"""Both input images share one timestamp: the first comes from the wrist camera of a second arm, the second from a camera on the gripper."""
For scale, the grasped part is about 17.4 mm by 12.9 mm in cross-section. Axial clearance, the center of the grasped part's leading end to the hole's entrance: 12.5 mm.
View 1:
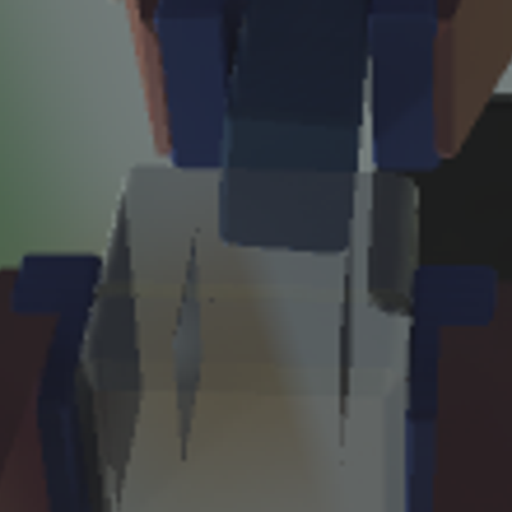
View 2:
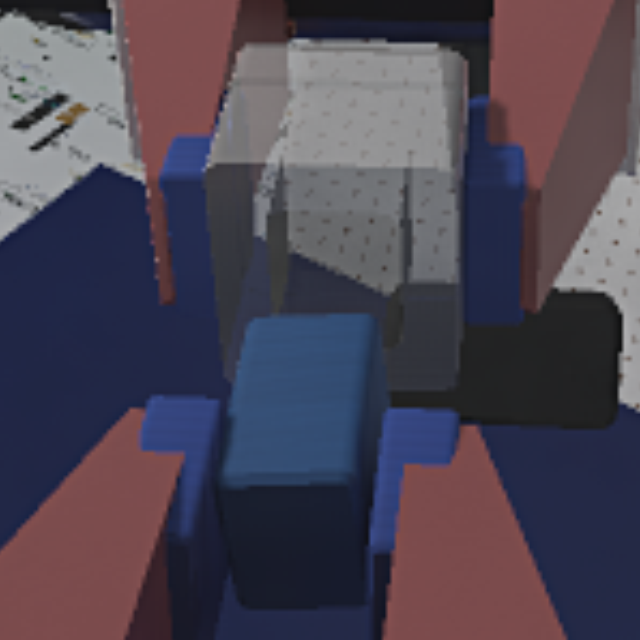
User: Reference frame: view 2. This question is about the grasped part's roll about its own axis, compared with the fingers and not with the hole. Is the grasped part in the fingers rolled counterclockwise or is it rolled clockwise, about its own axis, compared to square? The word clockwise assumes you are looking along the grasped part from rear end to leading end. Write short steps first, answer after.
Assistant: Across its leading end, its midline runs from (266, 379) to (380, 375)
Square in the fingers, that would run from (265, 374) to (380, 380)
So it's rolled about 7° counterclockwise
Answer: counterclockwise
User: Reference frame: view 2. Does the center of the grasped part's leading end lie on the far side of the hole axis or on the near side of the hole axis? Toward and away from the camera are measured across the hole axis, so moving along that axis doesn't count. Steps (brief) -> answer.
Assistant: Leading end at (323, 377), hole at (336, 282)
Gap along the axis ≈ 12.5 mm
Pushed straight in, it lands at (336, 296)
Its miss has a component of 13.8 px to the far side
Scale that way ≈ 7.34 px/mm
Offset = 13.8 / 7.34 = 1.9 mm
Answer: far side
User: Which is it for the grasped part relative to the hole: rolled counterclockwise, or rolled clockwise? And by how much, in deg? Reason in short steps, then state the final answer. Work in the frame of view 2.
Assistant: Across its leading end, its midline runs from (266, 379) to (380, 375)
Matched to the hole, that would run from (265, 376) to (380, 378)
So it's rolled about 5° counterclockwise
Answer: counterclockwise, 5°
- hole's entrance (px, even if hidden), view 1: (274, 296)
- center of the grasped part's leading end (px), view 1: (287, 188)
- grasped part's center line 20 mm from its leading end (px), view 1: (305, 59)
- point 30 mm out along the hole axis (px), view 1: (303, 88)
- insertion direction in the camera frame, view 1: [0.00, 0.55, -0.83]
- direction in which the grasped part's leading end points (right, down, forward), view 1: [0.00, 0.55, -0.83]
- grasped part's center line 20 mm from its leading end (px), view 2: (298, 529)
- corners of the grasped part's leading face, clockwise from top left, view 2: (254, 318), (371, 313), (388, 433), (277, 437)
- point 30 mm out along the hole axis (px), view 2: (300, 494)
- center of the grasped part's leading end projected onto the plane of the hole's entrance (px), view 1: (274, 280)
